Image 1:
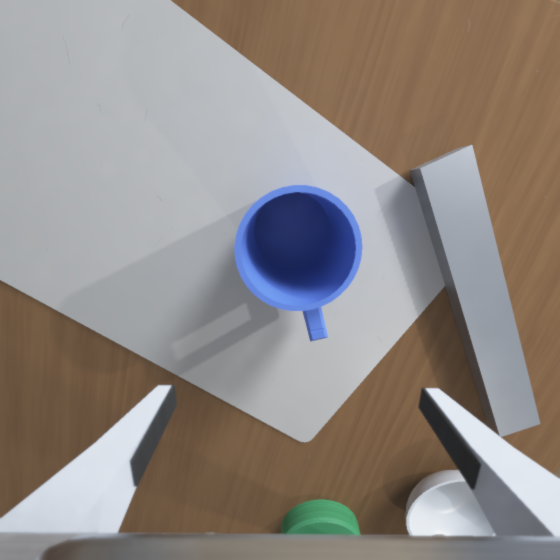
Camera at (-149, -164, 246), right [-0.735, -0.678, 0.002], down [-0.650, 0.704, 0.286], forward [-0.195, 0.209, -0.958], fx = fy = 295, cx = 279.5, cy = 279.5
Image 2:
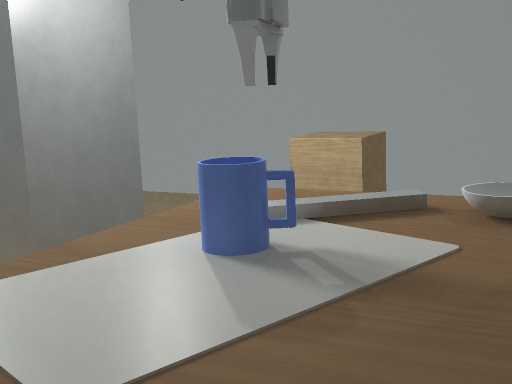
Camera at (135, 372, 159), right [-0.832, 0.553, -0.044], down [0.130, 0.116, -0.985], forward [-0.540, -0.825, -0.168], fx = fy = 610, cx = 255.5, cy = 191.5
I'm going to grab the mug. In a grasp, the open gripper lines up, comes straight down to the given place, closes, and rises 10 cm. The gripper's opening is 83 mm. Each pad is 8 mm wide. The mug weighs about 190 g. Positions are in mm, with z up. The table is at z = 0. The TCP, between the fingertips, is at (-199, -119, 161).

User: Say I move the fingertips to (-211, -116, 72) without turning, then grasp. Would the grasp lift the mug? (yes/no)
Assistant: yes

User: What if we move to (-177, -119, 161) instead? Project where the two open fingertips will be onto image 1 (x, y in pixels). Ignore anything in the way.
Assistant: (120, 355) and (375, 358)

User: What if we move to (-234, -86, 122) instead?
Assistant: (216, 424) and (378, 426)
